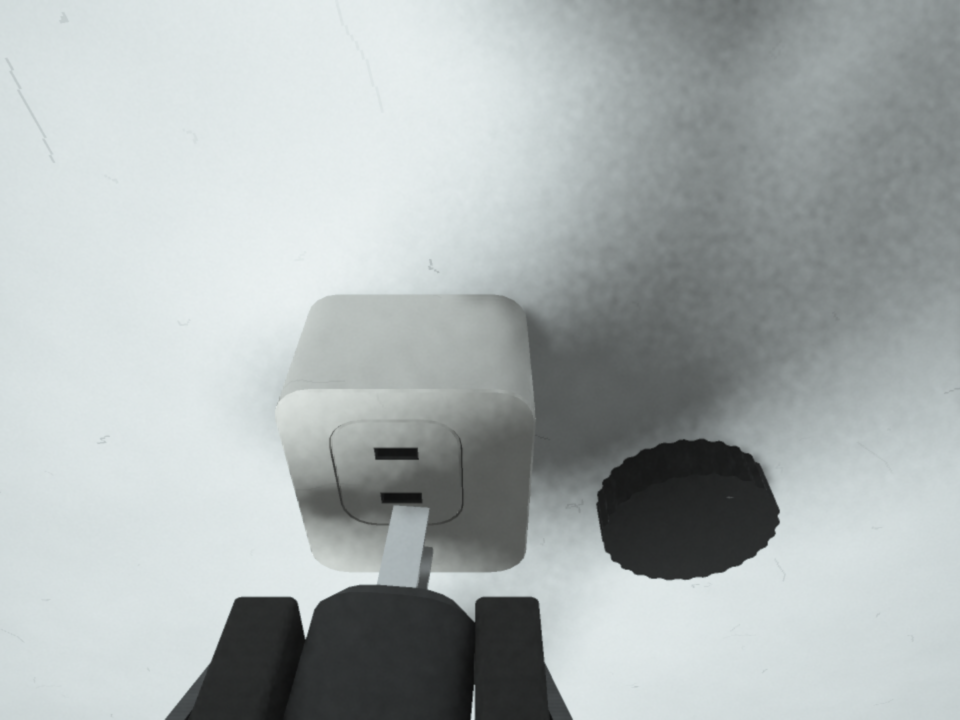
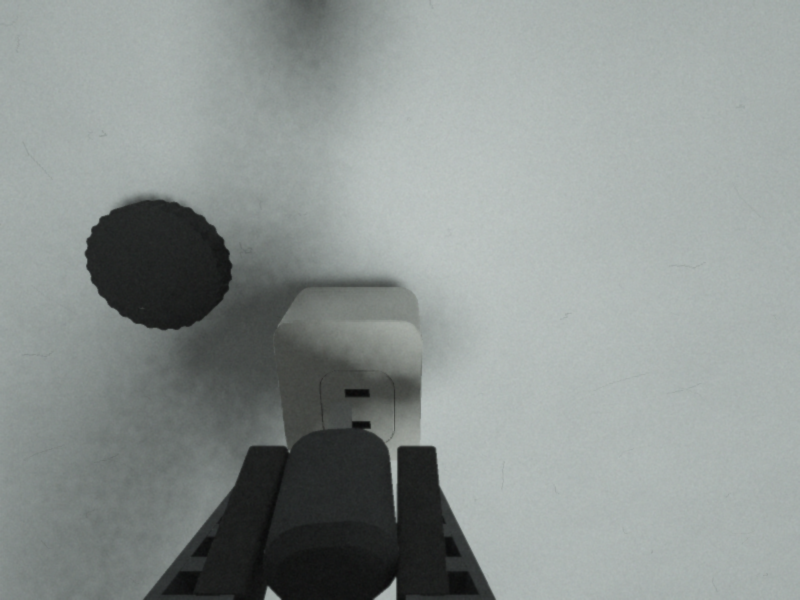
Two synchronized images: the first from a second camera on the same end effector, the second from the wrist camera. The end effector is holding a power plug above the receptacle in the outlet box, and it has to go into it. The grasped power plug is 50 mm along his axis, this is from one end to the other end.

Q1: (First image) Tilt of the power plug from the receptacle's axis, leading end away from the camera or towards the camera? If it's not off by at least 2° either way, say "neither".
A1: towards
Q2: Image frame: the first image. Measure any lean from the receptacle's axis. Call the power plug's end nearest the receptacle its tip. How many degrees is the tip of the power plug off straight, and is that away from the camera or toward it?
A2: 4°, toward the camera
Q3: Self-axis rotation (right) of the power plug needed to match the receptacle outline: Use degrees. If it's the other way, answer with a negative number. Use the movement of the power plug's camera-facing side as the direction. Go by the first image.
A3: 0
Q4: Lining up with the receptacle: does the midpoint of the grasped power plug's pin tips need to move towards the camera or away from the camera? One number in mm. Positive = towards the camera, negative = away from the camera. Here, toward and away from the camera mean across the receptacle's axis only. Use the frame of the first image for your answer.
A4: 2.5
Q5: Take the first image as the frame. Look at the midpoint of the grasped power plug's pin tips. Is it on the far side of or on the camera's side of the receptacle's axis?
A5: far side
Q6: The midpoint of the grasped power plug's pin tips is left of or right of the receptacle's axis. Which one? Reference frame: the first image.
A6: right
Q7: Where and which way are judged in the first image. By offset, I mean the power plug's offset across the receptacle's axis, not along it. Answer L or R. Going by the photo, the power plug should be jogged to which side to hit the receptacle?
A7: L
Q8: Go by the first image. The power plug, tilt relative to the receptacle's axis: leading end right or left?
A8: right
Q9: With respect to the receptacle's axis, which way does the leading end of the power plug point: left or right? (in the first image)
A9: right
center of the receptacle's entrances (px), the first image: [399, 476]
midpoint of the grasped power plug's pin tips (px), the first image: [414, 527]
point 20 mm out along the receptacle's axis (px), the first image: [387, 568]
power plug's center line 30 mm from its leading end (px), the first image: [383, 700]
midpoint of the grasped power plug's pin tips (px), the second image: [343, 421]
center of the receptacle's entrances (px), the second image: [357, 409]
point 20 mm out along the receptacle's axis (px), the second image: [351, 453]
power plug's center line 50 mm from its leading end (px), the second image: [331, 579]
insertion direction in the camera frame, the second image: [0.00, -0.38, 0.93]
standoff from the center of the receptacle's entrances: 9.6 mm
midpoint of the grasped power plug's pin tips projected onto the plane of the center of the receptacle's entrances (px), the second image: [346, 402]
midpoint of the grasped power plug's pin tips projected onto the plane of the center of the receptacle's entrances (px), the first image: [418, 486]
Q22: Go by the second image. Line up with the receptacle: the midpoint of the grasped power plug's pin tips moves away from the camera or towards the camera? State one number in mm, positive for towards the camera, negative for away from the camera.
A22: -2.3
